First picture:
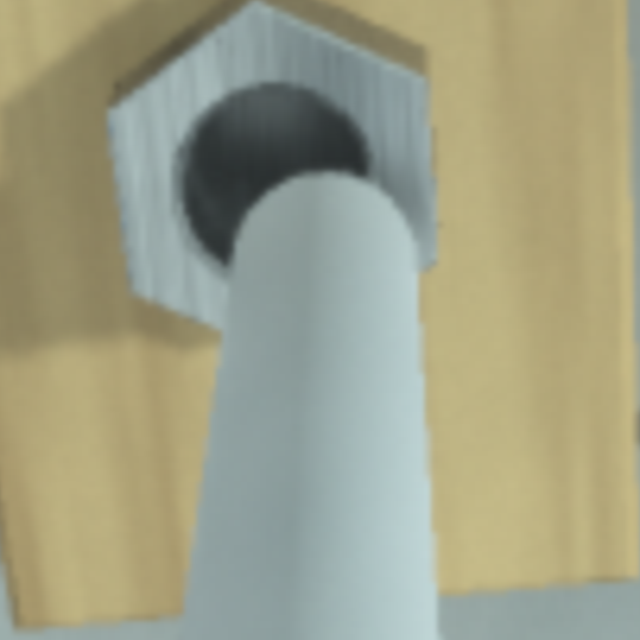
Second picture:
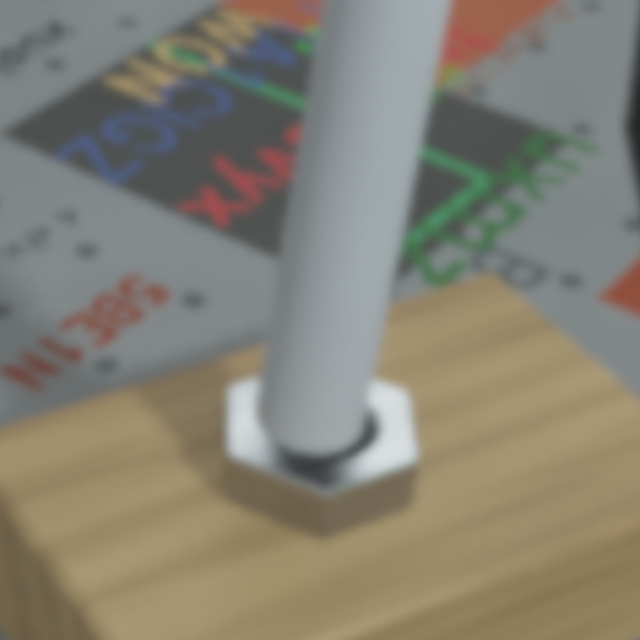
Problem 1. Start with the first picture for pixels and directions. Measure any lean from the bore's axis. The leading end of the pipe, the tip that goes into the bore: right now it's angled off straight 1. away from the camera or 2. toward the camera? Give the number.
1
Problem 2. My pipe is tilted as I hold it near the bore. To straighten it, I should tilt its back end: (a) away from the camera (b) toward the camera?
a
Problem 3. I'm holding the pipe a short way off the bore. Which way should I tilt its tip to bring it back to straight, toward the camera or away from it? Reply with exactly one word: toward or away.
toward
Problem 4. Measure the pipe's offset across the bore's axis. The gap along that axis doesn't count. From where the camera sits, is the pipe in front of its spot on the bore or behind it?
behind
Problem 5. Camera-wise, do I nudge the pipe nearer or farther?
nearer
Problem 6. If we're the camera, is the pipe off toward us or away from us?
away from us
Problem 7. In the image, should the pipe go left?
Yes
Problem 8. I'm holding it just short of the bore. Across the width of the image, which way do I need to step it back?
To the left.
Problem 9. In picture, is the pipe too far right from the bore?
Yes
